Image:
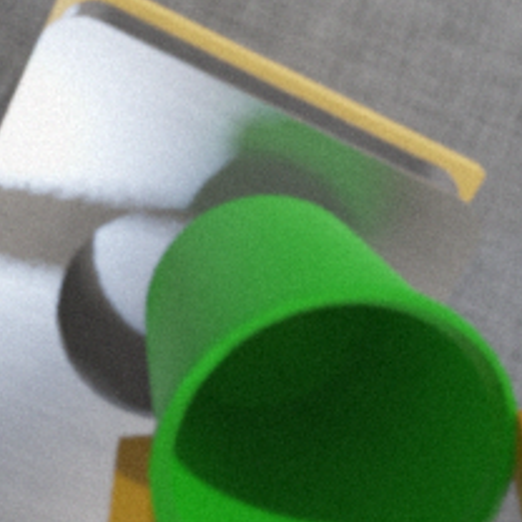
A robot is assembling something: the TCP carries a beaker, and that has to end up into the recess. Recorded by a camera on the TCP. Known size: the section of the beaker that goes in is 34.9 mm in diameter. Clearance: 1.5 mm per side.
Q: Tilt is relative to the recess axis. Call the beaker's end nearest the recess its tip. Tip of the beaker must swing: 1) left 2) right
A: 2
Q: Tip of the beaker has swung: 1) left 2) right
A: 1
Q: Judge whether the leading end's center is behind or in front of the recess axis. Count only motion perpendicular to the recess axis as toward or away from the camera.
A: In front
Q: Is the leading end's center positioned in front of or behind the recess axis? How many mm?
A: In front, 9 mm
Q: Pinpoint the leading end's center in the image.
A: [261, 306]
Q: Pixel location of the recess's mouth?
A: [172, 319]
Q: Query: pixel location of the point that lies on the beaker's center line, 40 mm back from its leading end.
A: [330, 446]
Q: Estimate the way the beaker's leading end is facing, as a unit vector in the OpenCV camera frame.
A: [-0.20, -0.32, 0.93]
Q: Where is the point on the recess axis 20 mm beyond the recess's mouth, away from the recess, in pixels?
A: [163, 377]
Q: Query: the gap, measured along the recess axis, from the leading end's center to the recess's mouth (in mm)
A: 12 mm
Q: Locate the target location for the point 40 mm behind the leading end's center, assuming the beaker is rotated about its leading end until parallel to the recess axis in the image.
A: [266, 451]
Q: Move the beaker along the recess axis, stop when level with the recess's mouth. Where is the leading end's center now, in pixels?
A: [259, 275]
